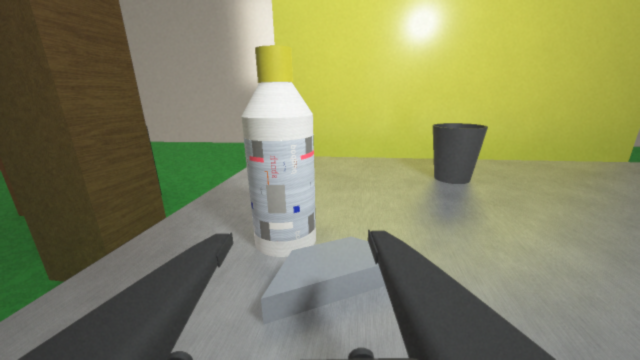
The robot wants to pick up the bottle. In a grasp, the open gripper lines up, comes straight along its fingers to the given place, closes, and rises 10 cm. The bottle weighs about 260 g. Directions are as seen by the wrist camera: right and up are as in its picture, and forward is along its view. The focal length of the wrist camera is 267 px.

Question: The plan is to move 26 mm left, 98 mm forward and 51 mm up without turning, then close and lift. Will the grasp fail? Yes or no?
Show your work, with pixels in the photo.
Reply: Open fingertips: (239, 151) and (315, 150)
Their height above the table: 89 mm
Way in: clear.
The fingers overlap it by 22 mm from their tips.
Width at the pads: 55 mm
Once gripped, the pads press on it about 15° from head-on.
Weight: about 260 g
Center of mass: (281, 170)
The pads can hold that.
Answer: No
